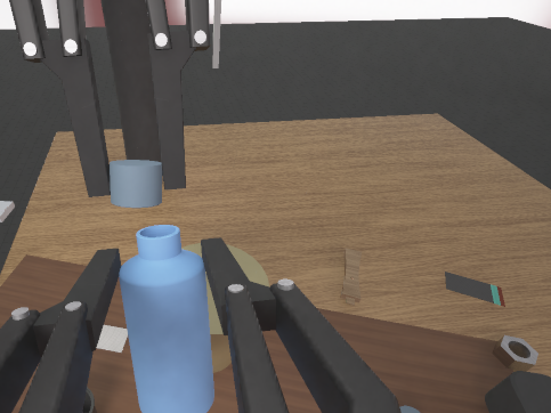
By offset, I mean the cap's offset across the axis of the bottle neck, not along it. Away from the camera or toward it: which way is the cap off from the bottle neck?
away
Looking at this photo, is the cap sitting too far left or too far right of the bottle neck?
It's sitting too far left.
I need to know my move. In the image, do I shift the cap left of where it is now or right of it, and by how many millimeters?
Right of it, 7.7 mm
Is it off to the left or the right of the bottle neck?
left
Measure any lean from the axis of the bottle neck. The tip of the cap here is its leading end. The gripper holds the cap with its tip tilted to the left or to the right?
The tip is tilted to the left.
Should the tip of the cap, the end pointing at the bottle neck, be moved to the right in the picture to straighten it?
Yes
